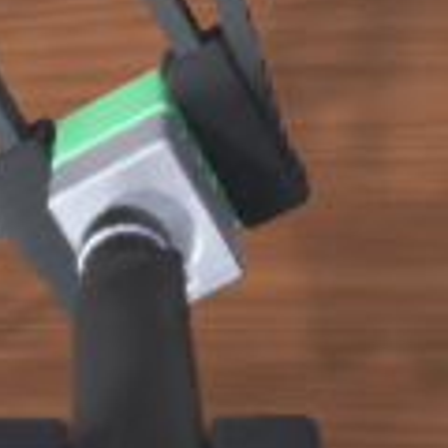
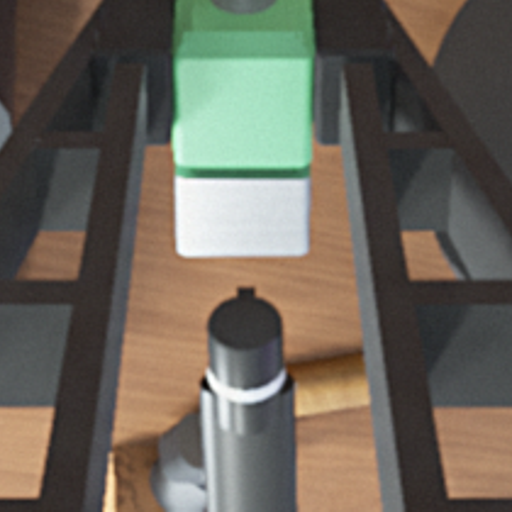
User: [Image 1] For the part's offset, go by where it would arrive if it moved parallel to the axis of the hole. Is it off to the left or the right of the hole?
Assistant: left
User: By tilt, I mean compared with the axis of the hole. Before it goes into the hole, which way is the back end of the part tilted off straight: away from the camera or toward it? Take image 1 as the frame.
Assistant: The back end is tilted 1.8° toward the camera.
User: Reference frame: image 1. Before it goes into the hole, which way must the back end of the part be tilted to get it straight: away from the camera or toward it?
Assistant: The back end must be tilted 1.8° away from the camera.
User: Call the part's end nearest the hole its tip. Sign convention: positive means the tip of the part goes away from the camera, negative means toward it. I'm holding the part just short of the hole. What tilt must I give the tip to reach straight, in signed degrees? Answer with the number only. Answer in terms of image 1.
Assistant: -1.8
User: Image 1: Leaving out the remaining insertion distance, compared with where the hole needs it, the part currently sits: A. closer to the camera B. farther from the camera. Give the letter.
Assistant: A
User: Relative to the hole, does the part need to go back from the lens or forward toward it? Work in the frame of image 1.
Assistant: Back from the lens, 4 mm.
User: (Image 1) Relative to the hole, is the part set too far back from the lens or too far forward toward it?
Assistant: Too far forward toward the lens, 4 mm.
